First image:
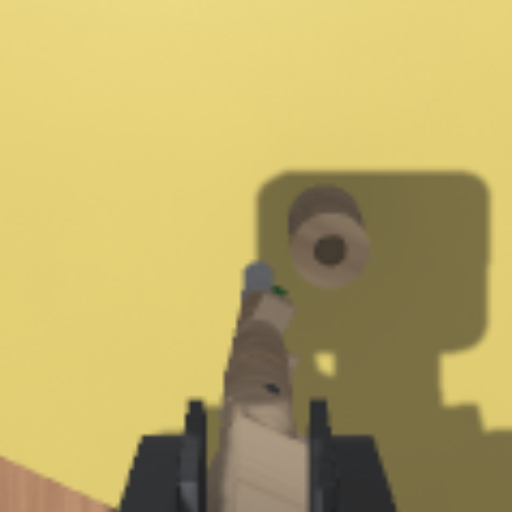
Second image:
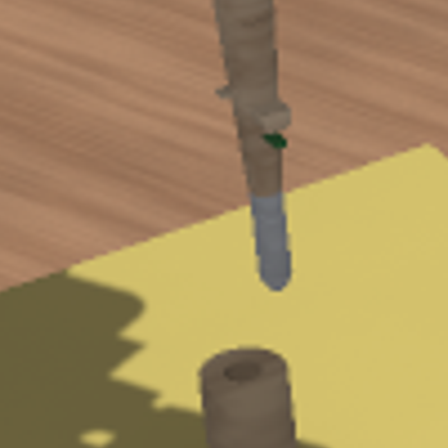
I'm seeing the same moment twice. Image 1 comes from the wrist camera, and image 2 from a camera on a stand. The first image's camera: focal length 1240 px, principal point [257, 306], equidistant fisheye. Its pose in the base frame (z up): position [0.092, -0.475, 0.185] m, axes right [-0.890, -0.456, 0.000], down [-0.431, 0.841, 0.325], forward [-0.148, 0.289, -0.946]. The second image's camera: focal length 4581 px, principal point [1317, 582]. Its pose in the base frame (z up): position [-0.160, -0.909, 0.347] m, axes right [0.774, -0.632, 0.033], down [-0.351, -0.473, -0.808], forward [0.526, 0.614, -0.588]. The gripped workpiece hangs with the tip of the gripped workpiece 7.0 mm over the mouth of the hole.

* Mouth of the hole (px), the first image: [330, 250]
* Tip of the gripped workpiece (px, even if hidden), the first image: [258, 271]
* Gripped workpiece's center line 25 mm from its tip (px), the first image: [257, 331]
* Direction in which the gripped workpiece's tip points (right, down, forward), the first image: [0.00, -0.33, 0.95]
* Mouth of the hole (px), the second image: [243, 371]
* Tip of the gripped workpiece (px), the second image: [277, 285]
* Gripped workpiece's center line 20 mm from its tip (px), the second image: [261, 156]
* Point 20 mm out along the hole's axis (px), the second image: [227, 242]
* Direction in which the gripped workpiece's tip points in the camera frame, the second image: [-0.03, 0.81, 0.59]
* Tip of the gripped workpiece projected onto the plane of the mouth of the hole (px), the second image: [282, 329]
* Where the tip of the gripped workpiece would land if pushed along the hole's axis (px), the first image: [258, 257]
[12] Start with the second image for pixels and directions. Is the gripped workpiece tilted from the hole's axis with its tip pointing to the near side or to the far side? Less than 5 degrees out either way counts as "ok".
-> ok
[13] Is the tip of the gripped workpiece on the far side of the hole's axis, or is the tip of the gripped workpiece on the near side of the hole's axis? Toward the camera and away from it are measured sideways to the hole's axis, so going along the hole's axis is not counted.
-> Far side
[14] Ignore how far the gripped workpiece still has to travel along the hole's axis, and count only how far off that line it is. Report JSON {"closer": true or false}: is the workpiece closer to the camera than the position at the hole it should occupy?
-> {"closer": false}
